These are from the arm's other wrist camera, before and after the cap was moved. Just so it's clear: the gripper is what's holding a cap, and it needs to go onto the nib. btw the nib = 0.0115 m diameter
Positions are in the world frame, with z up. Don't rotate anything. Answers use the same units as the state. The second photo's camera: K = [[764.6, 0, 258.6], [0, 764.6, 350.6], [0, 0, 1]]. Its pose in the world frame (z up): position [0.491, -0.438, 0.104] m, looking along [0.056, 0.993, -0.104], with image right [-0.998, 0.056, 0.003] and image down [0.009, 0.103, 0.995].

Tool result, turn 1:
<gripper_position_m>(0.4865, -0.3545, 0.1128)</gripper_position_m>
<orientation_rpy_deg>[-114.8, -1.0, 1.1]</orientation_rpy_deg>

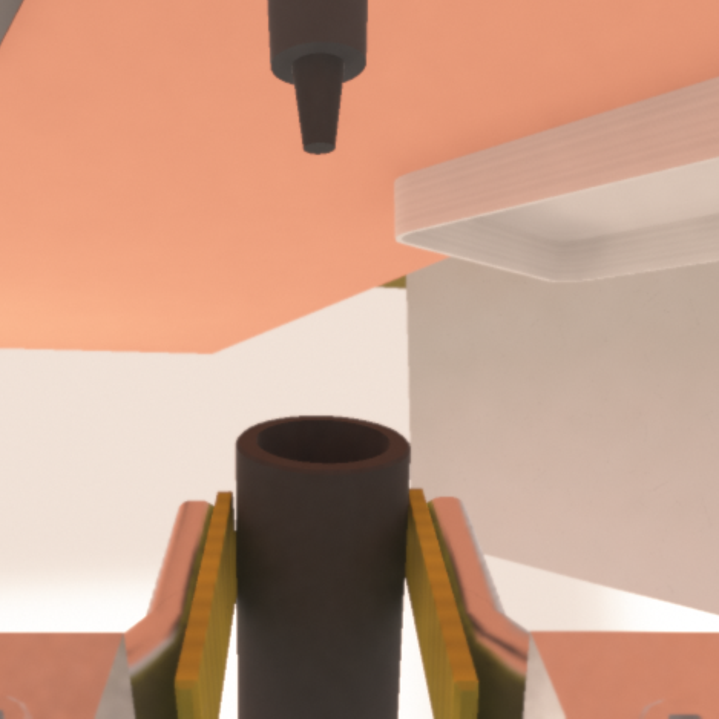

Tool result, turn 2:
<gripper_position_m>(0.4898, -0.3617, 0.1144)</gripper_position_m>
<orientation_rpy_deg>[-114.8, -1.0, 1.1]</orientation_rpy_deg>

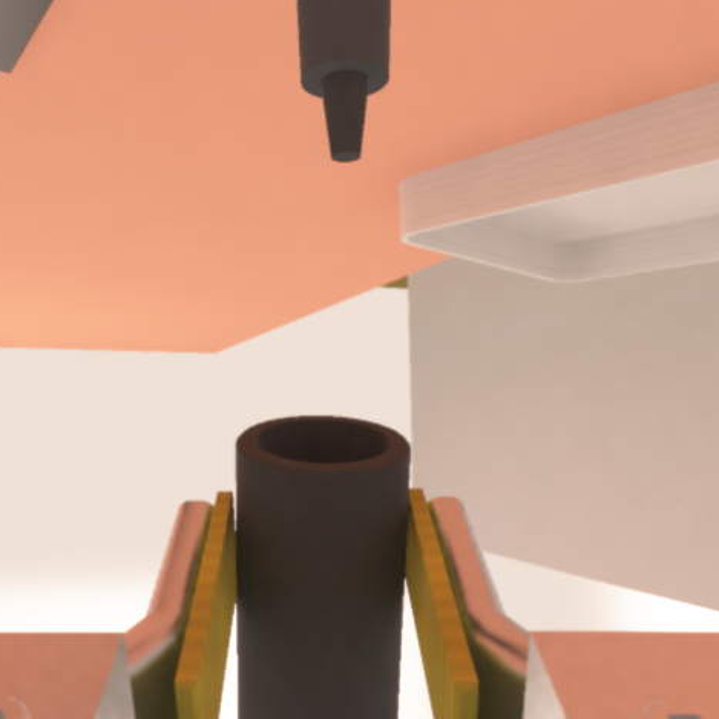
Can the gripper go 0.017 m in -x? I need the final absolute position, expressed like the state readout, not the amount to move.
(0.4728, -0.3617, 0.1144)
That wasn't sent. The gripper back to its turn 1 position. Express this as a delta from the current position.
(-0.0033, 0.0072, -0.0016)
